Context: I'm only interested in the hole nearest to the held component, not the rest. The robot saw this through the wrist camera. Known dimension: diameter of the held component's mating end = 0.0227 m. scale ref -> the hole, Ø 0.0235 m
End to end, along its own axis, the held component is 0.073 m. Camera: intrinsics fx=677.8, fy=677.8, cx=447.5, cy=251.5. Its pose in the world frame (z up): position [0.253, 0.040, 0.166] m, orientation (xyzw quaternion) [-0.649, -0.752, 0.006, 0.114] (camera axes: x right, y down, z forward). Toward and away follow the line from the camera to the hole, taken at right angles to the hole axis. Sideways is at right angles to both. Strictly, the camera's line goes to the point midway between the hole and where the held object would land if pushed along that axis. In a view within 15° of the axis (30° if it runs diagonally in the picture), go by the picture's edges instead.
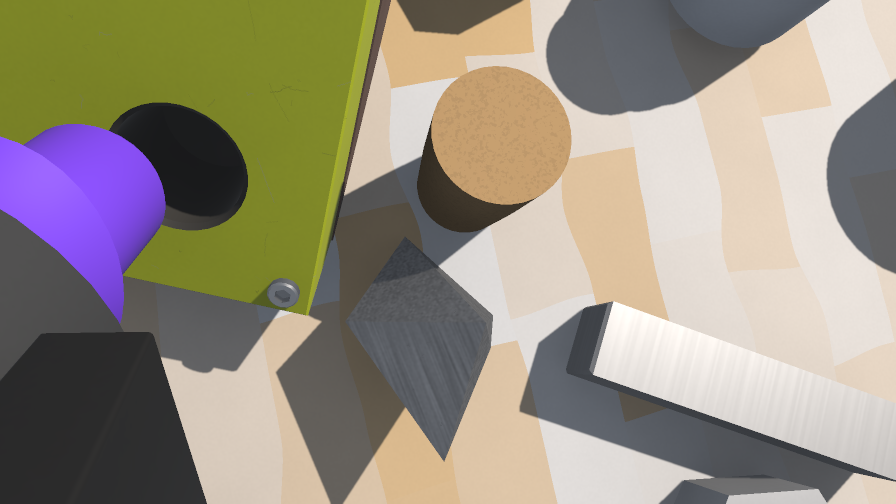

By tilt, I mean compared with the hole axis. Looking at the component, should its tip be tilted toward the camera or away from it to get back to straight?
toward

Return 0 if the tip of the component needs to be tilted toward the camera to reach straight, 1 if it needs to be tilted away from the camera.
0

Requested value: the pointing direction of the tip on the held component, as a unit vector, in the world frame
[-0.65, 0.06, -0.76]

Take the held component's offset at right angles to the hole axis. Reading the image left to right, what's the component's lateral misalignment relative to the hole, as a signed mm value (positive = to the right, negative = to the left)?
-7.6 mm

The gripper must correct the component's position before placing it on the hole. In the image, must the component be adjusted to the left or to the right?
To the right

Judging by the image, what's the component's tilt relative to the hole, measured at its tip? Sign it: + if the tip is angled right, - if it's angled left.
2°

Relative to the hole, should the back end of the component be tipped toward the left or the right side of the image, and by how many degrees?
Toward the right side, 2 degrees

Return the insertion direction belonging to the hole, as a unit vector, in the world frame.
[-0.69, 0.05, -0.73]

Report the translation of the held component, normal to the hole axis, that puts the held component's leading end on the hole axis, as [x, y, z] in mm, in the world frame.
[1.1, 8.3, -0.5]
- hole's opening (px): (176, 170)
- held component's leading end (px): (97, 188)
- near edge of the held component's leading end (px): (133, 145)
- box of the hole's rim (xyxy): [110, 108, 242, 225]
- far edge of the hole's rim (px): (141, 209)
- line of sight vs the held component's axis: 37 deg
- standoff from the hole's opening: 12.5 mm
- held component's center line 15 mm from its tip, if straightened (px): (50, 236)
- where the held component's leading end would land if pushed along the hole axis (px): (129, 155)
